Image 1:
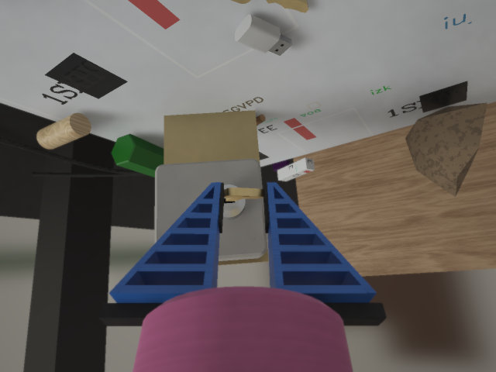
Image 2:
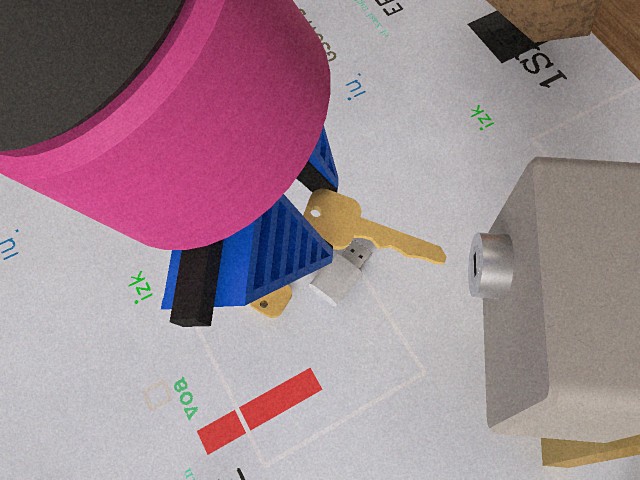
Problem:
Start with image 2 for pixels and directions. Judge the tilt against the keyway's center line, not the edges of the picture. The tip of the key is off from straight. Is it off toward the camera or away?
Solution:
away
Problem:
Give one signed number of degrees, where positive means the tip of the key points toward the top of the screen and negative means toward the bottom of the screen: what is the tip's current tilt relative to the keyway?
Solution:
-16
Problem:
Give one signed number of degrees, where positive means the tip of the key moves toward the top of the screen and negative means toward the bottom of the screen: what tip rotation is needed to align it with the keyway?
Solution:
16
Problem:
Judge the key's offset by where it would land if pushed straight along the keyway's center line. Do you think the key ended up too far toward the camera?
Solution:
Yes
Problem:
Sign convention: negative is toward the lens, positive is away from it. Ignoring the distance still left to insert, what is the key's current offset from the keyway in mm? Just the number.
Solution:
-1.3
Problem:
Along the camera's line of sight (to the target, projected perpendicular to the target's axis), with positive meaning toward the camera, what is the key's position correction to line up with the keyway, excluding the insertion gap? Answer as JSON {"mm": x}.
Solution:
{"mm": -1.3}
